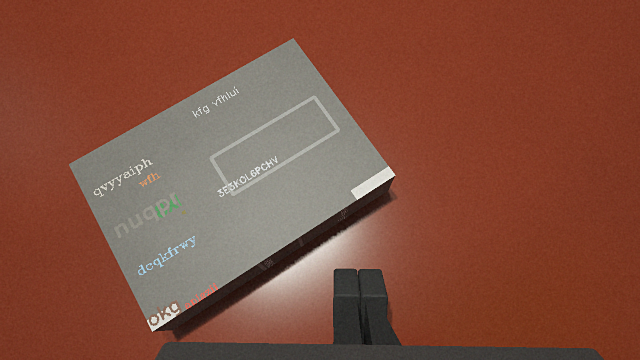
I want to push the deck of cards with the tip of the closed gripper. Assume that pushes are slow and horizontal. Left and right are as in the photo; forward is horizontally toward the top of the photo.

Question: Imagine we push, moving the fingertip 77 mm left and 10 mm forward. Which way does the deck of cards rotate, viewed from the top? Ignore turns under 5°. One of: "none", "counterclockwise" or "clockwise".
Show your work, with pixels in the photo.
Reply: The push goes from (357, 291) to (148, 262).
In the photo, it goes mostly left.
The center of mass is at (235, 177). Projected to the push's height, it's at (237, 181).
The push's line passes below the center of mass.
Pushing left, below the center of mass, turns it clockwise.
Answer: clockwise
